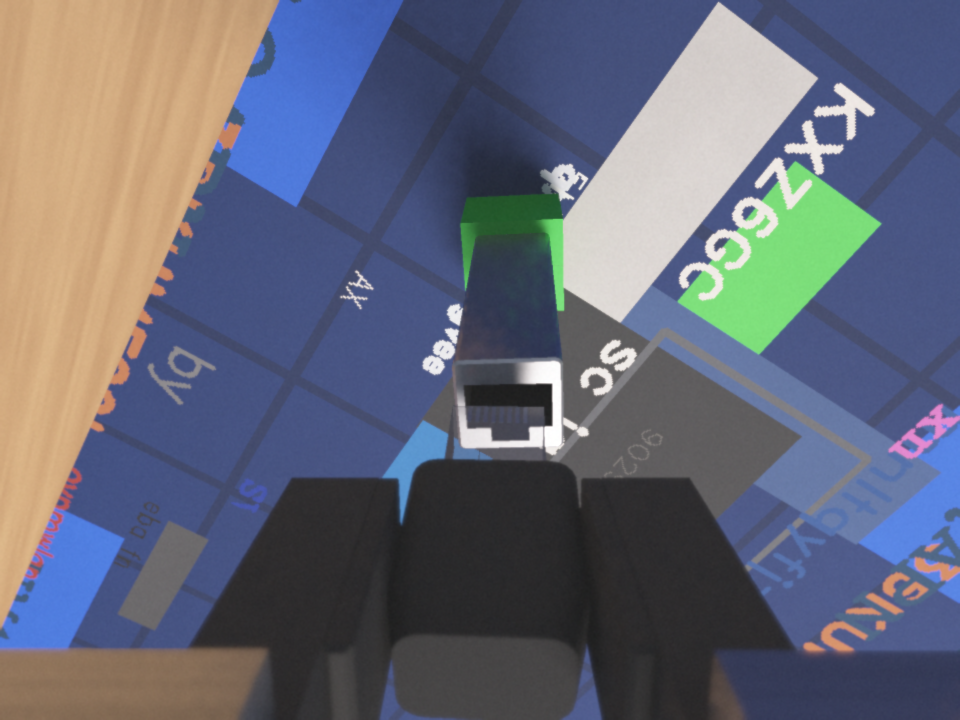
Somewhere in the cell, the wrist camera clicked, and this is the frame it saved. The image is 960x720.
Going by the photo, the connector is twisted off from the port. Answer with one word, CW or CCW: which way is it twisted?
CW

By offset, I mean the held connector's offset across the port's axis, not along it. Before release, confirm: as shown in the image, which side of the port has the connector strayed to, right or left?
Left

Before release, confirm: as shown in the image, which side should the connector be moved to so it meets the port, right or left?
Right

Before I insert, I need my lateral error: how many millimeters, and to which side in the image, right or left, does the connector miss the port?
1.3 mm, left
